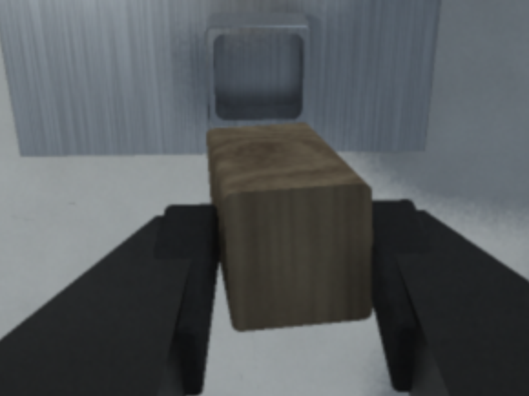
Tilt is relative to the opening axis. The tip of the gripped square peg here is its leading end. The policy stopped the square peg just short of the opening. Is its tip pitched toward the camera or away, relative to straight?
Its tip is pitched away from the camera.
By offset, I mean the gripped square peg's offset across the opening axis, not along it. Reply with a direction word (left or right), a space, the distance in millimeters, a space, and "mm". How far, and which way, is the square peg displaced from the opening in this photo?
left 1 mm
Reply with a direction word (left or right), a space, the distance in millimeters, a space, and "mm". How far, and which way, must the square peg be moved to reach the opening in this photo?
right 1 mm
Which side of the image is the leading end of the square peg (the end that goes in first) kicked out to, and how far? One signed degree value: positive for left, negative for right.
6°
